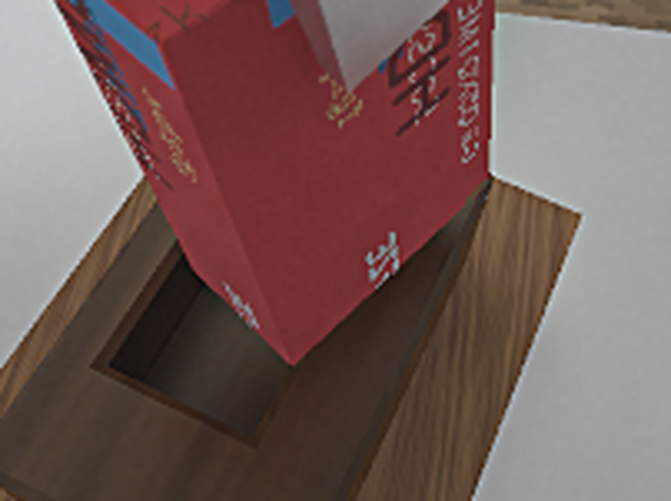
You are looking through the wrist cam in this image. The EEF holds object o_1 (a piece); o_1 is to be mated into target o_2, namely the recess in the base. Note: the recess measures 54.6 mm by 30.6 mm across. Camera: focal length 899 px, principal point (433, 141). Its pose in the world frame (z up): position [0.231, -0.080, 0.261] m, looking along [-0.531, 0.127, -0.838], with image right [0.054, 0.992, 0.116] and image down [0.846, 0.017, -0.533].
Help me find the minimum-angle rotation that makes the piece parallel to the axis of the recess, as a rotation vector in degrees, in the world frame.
[-8, 4, 0]
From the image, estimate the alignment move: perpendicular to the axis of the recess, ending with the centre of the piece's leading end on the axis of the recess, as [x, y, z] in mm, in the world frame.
[4.5, -18.0, 0.0]
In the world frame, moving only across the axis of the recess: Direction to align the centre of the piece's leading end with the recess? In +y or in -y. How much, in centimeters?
-y, 1.80 cm
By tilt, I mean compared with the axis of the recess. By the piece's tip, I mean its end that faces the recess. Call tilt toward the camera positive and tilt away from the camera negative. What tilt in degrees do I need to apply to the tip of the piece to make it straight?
-5°
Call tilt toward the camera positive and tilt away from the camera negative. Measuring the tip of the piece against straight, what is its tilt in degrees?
+5°
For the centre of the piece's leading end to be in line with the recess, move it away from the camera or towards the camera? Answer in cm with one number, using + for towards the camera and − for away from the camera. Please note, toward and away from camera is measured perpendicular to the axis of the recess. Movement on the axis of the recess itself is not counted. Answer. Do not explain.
0.36
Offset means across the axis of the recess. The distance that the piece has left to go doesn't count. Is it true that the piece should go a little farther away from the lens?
No
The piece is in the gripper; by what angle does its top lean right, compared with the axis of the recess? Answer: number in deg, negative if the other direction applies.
-8
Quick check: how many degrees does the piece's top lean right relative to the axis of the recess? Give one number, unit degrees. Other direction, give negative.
-8
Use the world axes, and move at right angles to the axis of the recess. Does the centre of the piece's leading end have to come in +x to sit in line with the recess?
yes
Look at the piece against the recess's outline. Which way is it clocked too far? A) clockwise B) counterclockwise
A
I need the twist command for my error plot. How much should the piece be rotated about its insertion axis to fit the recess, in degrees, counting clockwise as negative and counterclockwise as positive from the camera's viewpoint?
20°
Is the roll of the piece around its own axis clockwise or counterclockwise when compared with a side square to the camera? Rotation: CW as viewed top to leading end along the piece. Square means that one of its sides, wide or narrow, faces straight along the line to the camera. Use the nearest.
counterclockwise
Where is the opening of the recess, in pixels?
(252, 274)
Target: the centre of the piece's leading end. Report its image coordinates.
(346, 226)
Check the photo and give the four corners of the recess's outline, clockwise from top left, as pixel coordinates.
(253, 141), (381, 198), (251, 434), (105, 362)
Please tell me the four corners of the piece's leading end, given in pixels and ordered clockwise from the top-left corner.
(197, 271), (390, 112), (486, 184), (292, 364)
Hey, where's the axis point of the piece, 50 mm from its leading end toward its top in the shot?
(308, 52)
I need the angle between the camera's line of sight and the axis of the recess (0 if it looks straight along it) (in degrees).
24°
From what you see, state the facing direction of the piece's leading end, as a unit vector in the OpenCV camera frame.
[0.03, 0.59, 0.81]
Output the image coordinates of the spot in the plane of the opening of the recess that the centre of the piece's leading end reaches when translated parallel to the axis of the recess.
(343, 253)
